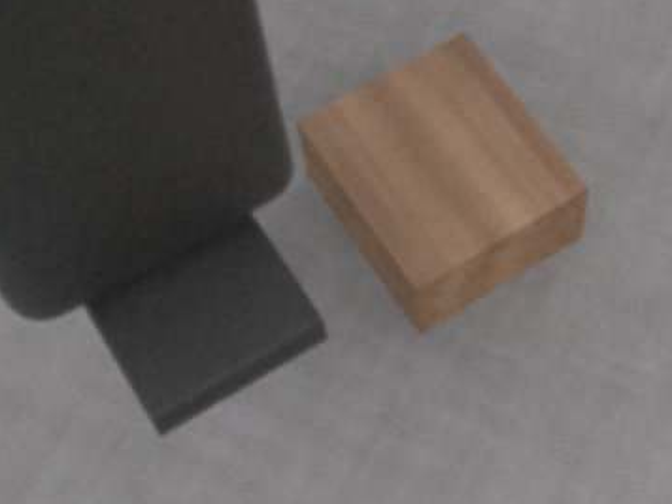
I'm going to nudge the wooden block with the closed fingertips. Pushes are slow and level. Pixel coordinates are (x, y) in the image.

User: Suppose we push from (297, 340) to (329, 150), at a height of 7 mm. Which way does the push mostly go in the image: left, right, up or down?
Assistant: up

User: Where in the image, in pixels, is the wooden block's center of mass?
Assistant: (442, 181)

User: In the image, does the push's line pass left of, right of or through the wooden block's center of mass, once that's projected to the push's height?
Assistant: Left of it

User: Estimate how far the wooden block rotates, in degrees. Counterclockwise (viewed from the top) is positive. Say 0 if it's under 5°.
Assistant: -22
